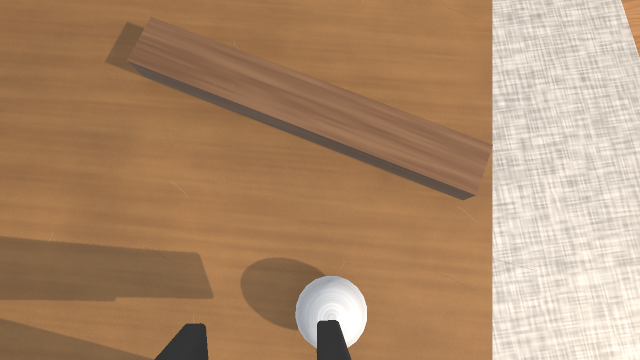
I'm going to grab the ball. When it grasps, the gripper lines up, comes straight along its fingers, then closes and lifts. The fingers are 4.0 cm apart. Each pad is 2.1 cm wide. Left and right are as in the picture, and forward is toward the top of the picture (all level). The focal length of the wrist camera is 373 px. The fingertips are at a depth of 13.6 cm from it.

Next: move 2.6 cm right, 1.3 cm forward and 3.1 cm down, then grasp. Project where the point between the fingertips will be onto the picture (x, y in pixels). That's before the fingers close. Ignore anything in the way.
(332, 300)

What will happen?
It's held firmly, and lifts cleanly.

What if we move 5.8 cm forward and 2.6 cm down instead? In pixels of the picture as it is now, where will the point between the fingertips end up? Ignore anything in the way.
(275, 201)

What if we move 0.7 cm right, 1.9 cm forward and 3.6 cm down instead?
(291, 286)

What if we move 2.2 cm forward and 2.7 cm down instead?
(273, 281)

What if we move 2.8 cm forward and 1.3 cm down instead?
(269, 266)

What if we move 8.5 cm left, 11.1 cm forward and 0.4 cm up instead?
(62, 62)

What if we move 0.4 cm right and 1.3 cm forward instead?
(275, 310)

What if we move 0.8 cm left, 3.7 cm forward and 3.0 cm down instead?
(256, 247)
